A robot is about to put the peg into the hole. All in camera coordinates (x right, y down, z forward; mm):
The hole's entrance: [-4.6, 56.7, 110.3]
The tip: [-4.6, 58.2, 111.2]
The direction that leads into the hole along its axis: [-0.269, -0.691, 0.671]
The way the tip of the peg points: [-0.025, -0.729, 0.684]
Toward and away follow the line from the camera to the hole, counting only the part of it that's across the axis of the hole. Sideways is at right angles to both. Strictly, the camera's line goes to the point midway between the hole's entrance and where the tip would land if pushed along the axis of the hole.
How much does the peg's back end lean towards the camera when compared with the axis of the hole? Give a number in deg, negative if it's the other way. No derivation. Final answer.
0
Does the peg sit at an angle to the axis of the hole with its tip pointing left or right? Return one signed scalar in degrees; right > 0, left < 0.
14
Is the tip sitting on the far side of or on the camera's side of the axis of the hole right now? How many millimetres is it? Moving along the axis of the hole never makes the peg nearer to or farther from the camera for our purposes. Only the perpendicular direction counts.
2 mm to the far side
